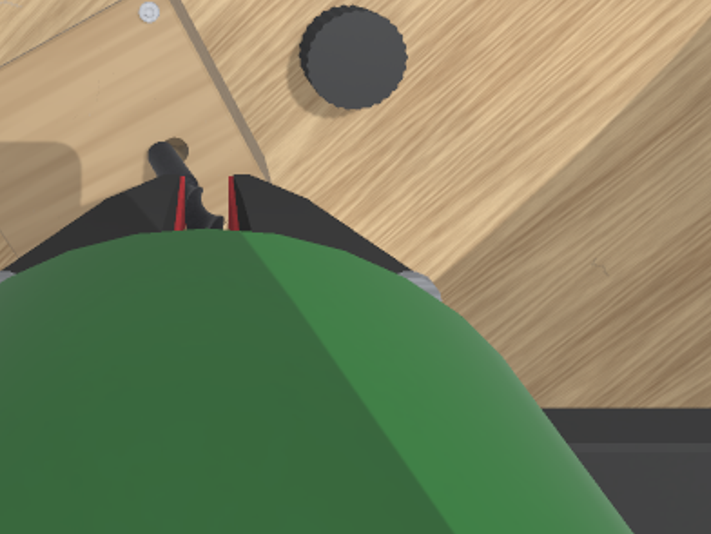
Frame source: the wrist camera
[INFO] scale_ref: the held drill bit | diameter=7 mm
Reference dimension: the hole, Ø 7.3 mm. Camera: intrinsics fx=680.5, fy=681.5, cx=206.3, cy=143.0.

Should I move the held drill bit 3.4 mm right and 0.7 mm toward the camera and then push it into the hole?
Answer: Not yet. Swing the held drill bit's rear end 12° left and 5° away from the camera, pivoting on its leading end. Then make that move, and guide it straight in.

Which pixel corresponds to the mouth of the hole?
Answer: (174, 150)

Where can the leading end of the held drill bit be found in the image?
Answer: (160, 154)

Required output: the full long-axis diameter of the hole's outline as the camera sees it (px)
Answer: 28 px

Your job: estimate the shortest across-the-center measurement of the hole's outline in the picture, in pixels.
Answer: 27 px

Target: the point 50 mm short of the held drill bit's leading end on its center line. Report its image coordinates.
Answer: (204, 222)

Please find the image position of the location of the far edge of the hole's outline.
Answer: (172, 164)

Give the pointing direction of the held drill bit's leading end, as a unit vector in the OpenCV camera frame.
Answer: [-0.22, -0.23, 0.95]

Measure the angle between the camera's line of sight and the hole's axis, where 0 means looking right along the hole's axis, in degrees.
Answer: 17°

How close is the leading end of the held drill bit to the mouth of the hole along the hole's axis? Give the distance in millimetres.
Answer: 2.9 mm

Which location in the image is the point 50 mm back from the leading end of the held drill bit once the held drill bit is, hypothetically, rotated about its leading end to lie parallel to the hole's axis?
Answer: (142, 235)

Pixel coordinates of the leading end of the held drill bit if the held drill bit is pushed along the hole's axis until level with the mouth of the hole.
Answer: (161, 151)
